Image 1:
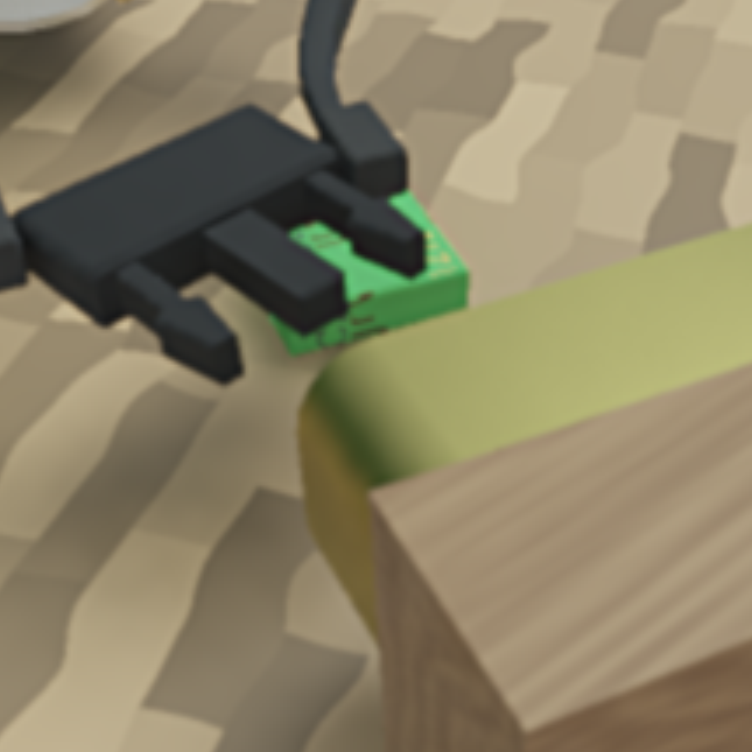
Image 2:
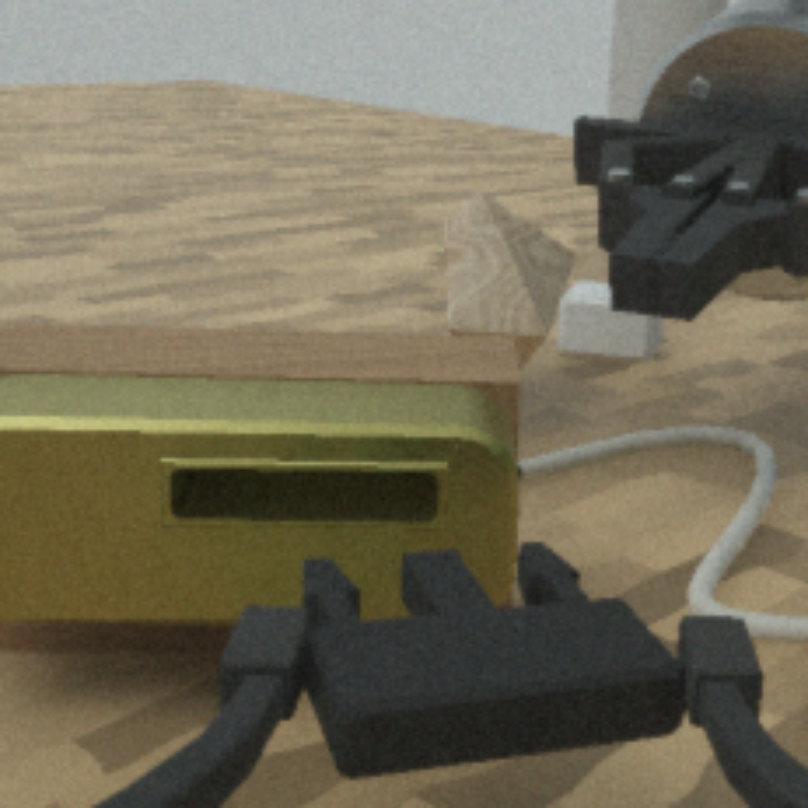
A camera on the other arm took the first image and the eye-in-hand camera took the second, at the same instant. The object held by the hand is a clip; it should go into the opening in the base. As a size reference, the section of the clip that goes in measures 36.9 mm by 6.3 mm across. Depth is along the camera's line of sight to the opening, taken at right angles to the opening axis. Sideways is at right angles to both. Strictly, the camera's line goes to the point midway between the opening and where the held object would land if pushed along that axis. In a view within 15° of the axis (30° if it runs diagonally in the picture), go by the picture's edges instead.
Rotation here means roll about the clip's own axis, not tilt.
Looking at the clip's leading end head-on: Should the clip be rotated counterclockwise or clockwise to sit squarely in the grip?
clockwise

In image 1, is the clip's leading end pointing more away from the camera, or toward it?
toward
